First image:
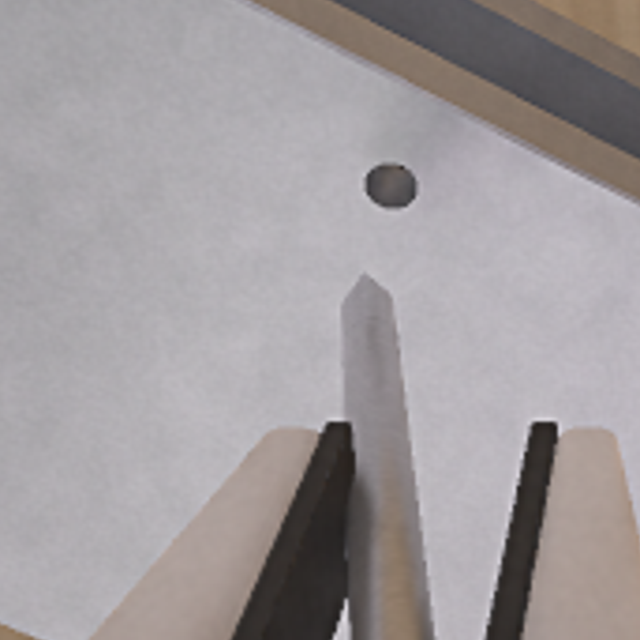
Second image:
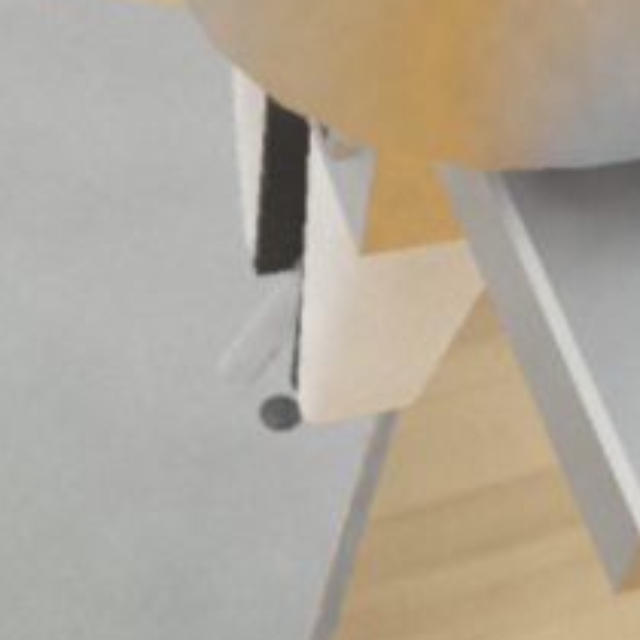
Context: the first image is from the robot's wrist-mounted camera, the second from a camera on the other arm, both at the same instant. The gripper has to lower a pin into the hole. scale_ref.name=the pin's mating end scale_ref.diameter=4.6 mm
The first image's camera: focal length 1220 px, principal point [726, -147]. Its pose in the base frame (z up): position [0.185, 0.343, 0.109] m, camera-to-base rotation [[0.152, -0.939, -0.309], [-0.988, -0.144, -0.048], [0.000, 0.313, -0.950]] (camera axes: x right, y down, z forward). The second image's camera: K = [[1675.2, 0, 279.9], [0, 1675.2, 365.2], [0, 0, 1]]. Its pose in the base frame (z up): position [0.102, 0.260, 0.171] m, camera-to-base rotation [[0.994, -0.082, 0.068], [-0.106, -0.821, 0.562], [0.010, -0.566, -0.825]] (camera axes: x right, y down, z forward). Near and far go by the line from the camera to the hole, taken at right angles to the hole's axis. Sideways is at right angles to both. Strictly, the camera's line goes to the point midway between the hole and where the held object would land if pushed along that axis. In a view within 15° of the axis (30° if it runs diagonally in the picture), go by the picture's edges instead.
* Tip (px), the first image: [364, 277]
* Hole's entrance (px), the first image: [391, 186]
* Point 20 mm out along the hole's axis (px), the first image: [325, 331]
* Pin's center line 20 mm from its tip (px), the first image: [373, 387]
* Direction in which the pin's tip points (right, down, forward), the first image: [-0.31, -0.10, 0.95]
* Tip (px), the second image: [222, 388]
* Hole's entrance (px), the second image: [281, 413]
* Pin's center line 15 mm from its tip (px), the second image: [259, 344]
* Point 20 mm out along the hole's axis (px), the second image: [283, 309]
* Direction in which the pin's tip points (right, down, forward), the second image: [-0.29, 0.32, 0.90]
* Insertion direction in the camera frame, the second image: [-0.01, 0.57, 0.82]
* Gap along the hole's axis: 4.9 mm
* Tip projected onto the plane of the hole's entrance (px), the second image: [223, 412]
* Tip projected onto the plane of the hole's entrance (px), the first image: [379, 244]
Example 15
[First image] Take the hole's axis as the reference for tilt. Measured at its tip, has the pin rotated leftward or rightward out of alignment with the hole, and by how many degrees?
Leftward, 11°
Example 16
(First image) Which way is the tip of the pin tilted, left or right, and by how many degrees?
Left, 11 degrees
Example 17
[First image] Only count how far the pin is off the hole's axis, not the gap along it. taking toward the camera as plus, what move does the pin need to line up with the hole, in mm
+6.5 mm
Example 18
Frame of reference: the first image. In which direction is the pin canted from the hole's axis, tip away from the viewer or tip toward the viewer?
Away
